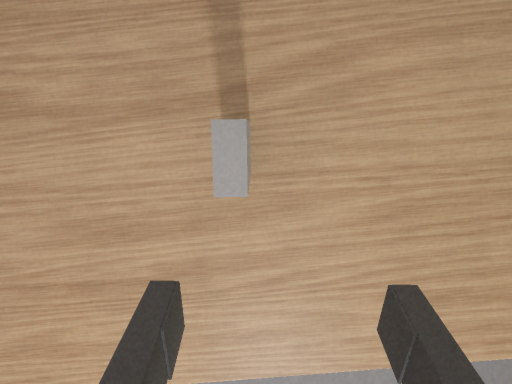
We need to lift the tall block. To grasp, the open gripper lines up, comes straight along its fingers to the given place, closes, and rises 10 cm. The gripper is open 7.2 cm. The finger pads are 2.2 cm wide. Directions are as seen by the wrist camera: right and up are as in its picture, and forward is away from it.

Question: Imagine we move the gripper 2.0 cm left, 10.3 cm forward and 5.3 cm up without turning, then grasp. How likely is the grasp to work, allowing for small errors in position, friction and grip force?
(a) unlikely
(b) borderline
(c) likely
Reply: c

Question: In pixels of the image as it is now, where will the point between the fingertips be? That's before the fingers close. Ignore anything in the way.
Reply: [241, 175]

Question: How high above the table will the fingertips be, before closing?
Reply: 7.0 cm
